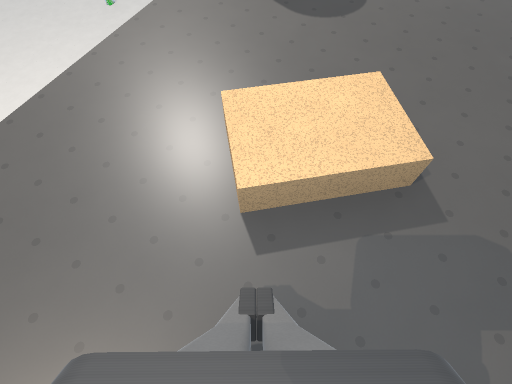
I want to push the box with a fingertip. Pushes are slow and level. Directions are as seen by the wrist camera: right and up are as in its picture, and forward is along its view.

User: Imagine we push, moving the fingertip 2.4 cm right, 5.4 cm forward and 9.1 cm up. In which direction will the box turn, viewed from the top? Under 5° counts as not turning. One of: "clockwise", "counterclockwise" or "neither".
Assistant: clockwise

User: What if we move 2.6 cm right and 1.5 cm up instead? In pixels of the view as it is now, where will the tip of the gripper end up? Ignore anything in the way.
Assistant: (317, 264)

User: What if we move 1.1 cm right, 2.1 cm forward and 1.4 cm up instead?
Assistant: (278, 256)

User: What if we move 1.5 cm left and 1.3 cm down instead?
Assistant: (219, 331)
